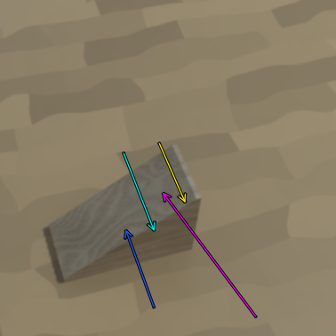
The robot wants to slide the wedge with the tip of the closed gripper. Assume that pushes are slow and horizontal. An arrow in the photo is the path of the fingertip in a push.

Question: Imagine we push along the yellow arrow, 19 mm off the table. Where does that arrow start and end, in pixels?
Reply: From (159, 143) to (184, 201)

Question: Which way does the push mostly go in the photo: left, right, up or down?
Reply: down

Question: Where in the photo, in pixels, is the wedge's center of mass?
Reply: (138, 217)

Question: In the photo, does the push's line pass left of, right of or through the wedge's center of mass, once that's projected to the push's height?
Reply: Right of it

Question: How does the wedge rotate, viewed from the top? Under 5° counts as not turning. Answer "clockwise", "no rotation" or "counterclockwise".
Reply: clockwise
